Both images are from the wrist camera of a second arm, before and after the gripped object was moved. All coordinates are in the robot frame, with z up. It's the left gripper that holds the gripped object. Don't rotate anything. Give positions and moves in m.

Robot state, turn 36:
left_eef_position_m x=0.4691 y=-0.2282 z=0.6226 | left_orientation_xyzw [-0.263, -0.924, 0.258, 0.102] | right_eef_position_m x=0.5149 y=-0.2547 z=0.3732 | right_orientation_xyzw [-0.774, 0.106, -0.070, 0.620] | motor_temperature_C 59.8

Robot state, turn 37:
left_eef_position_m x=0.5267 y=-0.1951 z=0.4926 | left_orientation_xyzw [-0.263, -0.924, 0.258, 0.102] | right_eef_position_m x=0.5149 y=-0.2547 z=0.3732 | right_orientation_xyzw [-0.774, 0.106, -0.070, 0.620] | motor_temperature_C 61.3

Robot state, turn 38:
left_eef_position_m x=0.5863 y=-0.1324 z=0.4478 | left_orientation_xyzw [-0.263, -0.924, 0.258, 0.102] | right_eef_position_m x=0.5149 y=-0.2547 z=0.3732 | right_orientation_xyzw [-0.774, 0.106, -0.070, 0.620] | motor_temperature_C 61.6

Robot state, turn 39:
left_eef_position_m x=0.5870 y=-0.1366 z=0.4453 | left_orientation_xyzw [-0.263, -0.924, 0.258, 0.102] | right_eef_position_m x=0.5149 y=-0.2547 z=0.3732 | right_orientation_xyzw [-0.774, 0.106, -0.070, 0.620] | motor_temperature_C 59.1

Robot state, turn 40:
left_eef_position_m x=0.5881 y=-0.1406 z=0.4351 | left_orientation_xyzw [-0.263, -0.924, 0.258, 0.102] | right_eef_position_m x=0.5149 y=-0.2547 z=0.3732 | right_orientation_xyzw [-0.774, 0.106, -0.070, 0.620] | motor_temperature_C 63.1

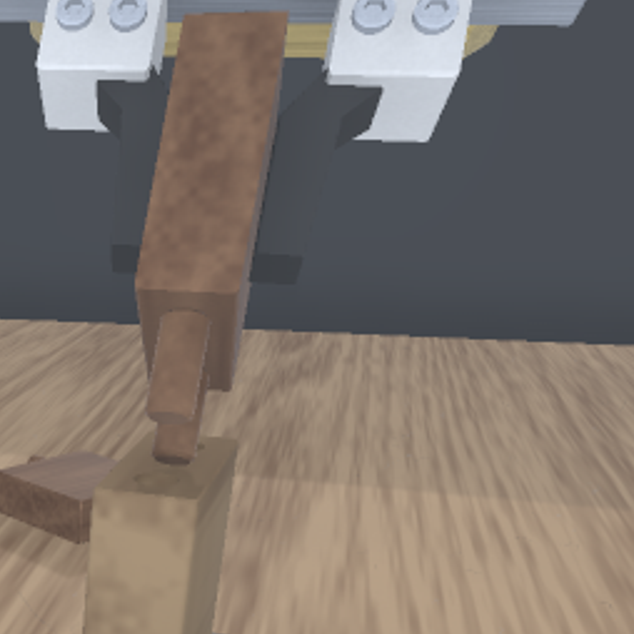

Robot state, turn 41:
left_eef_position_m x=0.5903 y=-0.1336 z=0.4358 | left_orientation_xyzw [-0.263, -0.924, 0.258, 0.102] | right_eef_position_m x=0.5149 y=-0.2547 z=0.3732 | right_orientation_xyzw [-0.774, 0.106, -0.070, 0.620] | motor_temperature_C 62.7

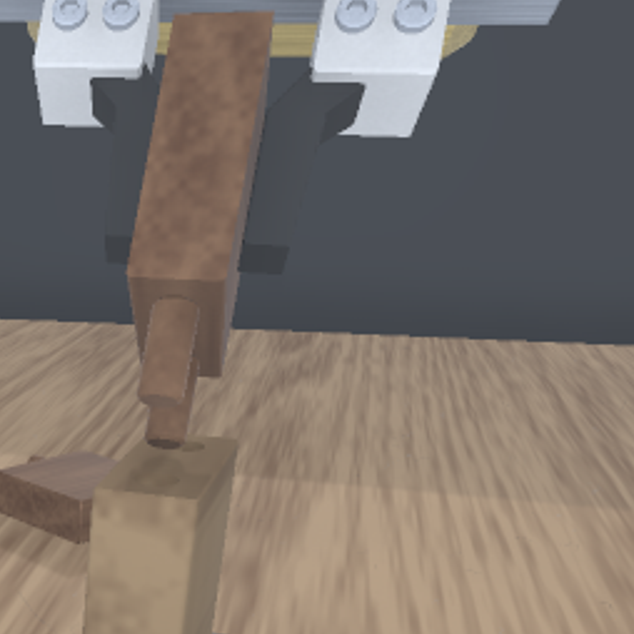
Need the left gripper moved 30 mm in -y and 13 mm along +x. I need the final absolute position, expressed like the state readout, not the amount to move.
x=0.6033 y=-0.1636 z=0.4358

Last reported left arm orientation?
[-0.263, -0.924, 0.258, 0.102]
